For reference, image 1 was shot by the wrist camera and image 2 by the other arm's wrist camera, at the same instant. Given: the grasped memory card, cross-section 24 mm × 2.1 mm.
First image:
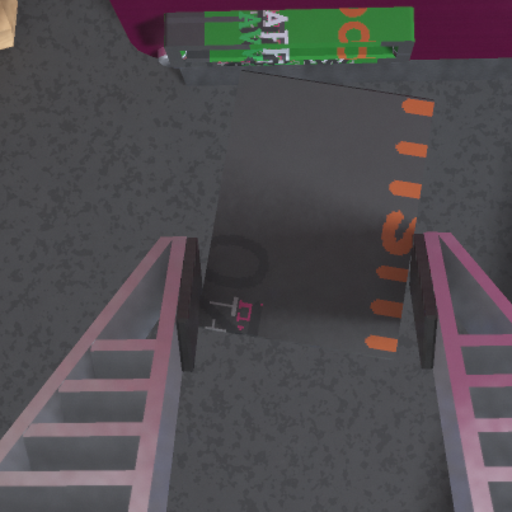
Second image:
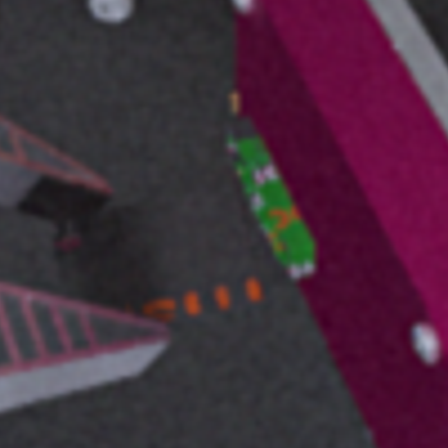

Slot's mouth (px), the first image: (289, 54)
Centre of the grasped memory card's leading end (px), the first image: (337, 86)
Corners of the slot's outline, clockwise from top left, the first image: (183, 51), (395, 47), (393, 56), (186, 61)
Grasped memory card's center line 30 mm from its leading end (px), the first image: (297, 327)
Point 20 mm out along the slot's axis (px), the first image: (291, 216)
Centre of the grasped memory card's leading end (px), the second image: (250, 241)
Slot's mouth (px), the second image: (256, 200)
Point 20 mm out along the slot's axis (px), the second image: (143, 237)
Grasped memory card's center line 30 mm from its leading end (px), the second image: (71, 280)
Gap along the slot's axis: 3.3 mm
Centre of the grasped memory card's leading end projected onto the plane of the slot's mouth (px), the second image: (269, 235)
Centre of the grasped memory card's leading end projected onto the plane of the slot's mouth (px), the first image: (336, 60)

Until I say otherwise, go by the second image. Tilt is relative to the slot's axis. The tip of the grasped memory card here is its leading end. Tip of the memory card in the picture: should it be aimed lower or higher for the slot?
higher

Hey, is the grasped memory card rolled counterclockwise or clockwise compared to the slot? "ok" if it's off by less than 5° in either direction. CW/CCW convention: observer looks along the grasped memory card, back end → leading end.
ok

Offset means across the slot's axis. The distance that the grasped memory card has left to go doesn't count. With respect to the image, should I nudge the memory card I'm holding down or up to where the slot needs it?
up

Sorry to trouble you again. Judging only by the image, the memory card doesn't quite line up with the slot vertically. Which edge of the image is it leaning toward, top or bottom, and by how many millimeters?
Bottom, 6.2 mm

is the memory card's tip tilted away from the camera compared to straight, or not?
no

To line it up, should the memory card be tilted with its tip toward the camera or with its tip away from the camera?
Tilt it 9° with its tip away from the camera.

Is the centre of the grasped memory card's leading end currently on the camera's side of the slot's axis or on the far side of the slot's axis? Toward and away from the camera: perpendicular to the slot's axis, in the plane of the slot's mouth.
Camera's side

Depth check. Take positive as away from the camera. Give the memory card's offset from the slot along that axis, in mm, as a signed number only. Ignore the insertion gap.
-1.3
